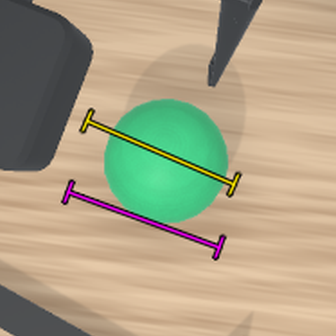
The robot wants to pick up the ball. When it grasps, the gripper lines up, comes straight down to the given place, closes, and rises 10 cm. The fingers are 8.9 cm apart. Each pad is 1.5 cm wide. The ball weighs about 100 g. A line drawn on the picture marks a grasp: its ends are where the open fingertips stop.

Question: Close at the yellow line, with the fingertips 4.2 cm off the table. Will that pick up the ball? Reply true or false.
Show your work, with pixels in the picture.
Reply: Open fingertips: [87, 120] and [233, 184]
Way in: clear.
The fingers overlap it by 2.7 cm from their tips.
Width at the pads: 6.7 cm
Once gripped, the pads press on it about 10° from head-on.
Weight: about 100 g
Center of mass: [166, 161], 0.2 cm horizontally from the middle of where it's gripped
The pads can hold that.
Answer: true
